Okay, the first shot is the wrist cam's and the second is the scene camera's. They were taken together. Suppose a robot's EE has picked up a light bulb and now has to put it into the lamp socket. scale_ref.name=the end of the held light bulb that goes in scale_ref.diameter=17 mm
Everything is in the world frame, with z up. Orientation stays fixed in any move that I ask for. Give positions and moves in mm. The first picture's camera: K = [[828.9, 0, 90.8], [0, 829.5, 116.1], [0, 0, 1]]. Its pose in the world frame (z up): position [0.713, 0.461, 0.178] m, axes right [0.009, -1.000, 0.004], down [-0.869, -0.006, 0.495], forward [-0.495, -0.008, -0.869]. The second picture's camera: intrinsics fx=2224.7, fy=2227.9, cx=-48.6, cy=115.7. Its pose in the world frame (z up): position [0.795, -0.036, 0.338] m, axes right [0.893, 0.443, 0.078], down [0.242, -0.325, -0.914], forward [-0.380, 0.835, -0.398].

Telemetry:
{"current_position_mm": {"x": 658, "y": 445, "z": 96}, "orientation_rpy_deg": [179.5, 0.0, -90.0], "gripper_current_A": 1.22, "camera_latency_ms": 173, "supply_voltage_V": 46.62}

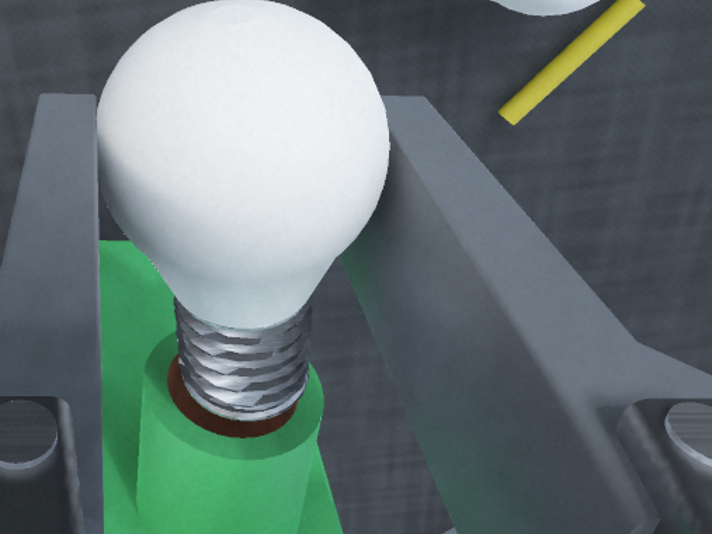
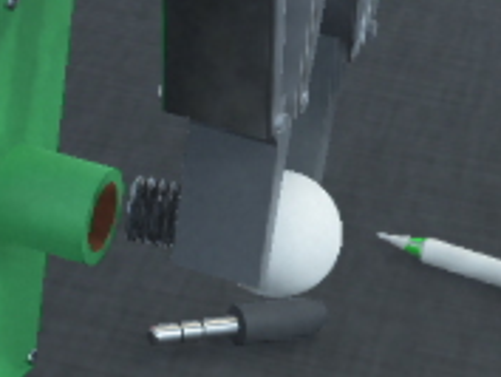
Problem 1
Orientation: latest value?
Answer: [179.5, 0.0, -90.0]
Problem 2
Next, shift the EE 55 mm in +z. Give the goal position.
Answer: {"x": 658, "y": 445, "z": 151}
